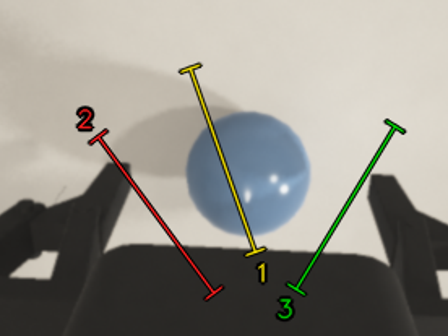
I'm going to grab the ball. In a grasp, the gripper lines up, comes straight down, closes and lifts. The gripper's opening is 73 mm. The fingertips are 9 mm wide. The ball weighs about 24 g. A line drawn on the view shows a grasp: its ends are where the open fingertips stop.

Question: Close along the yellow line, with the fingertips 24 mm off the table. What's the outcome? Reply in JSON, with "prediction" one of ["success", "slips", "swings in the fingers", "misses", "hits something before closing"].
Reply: {"prediction": "success"}
